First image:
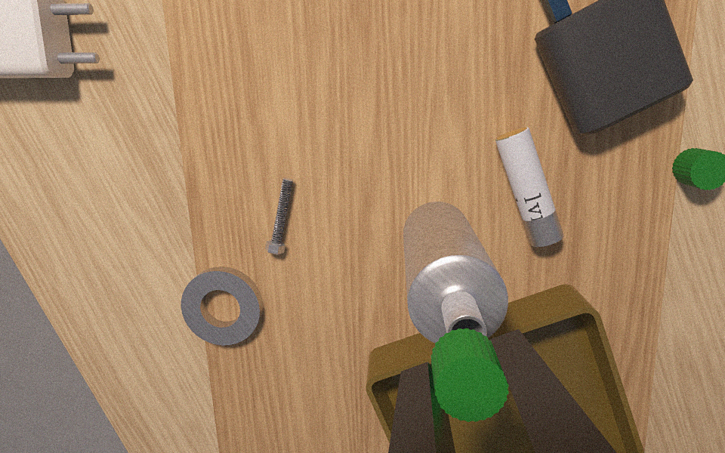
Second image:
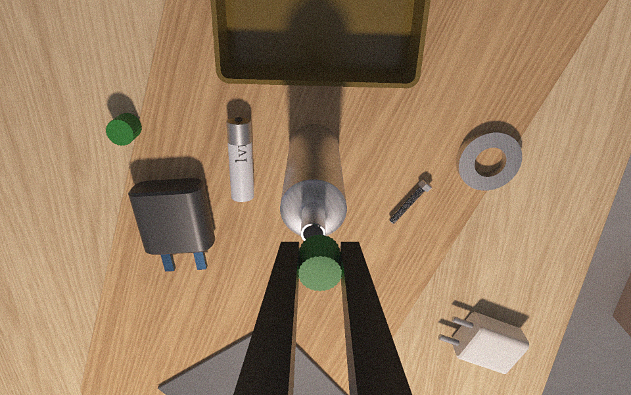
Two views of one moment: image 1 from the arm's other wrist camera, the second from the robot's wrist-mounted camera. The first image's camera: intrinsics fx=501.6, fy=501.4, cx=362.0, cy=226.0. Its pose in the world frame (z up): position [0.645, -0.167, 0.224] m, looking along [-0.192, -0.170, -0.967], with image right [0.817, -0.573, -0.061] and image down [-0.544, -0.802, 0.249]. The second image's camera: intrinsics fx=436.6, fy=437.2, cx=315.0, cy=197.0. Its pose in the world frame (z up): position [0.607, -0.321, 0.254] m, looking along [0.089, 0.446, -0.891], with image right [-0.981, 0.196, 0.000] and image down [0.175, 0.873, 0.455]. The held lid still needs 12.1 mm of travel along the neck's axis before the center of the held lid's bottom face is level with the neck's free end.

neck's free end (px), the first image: (467, 333)
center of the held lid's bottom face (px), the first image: (463, 358)
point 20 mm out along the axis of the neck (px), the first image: (479, 373)
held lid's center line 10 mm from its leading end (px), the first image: (469, 380)
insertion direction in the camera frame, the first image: [0.06, -0.25, 0.97]
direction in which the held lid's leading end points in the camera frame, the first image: [0.07, -0.23, 0.97]
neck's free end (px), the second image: (313, 234)
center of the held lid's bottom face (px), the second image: (319, 251)
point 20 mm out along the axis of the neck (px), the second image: (313, 262)
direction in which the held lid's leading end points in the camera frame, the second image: [-0.01, -0.47, 0.88]
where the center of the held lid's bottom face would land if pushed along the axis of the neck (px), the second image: (319, 235)
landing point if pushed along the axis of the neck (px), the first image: (457, 335)
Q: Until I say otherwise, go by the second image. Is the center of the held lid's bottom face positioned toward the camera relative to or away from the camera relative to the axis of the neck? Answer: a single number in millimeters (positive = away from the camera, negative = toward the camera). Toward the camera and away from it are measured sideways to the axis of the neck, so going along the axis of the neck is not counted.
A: 0.5
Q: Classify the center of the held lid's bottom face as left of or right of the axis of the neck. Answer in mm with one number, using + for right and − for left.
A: 2.5
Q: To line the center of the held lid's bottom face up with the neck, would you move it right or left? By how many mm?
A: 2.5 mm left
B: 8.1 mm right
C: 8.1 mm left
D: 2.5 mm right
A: A
